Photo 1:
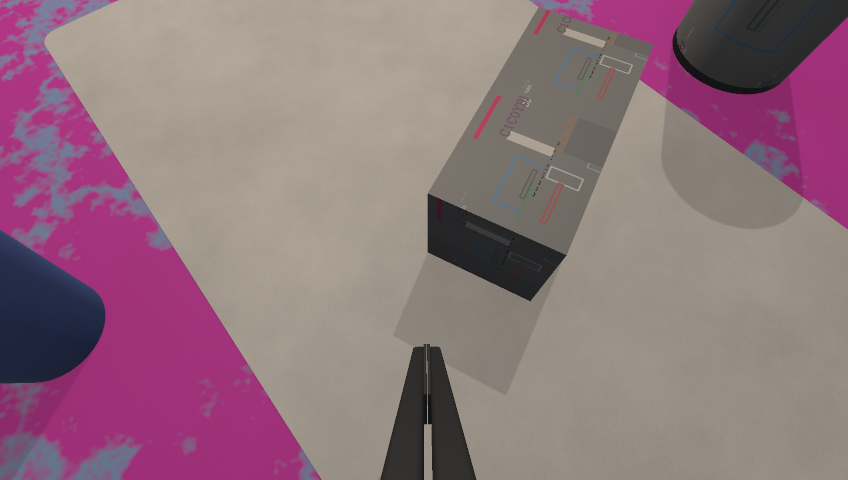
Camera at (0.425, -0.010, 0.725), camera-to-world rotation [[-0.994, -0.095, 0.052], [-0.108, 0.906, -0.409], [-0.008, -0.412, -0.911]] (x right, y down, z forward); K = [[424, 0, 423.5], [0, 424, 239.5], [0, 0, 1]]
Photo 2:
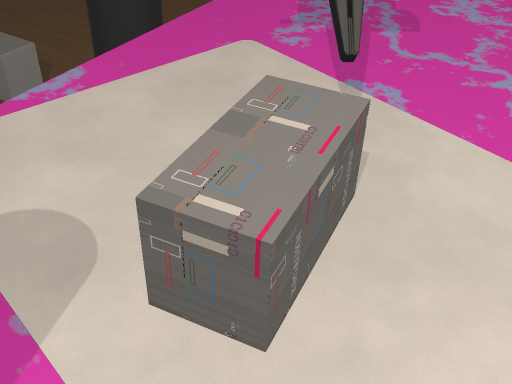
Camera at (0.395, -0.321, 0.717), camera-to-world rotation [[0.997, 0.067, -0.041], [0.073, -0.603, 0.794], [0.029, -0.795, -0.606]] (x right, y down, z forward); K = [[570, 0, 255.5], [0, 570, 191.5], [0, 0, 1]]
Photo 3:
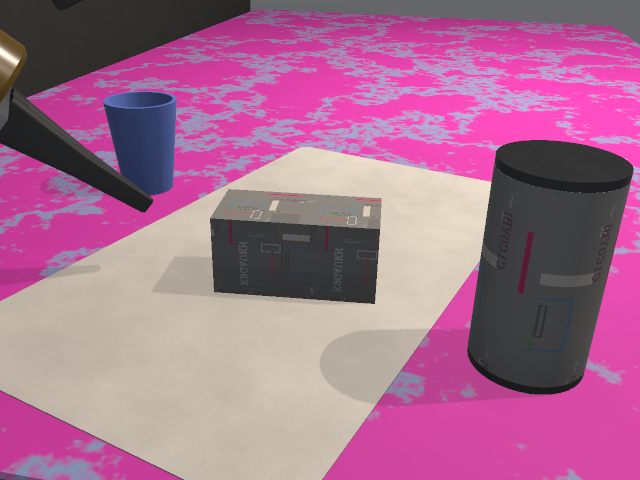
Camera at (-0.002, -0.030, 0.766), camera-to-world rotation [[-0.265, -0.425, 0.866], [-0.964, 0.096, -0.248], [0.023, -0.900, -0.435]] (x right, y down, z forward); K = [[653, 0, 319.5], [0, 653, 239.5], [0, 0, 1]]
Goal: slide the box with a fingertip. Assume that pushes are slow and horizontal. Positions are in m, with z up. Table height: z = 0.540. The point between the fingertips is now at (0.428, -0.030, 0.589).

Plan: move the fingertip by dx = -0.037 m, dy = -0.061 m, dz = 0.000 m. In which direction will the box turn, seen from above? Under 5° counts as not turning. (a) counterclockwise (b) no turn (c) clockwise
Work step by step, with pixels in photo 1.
The push goes from (426, 357) to (545, 200).
In photo 1, it goes mostly up.
The center of mass is at (534, 154). Projected to the push's height, it's at (547, 121).
The push's line passes right of the center of mass.
Pushing up, right of the center of mass, turns it counterclockwise.
Answer: a
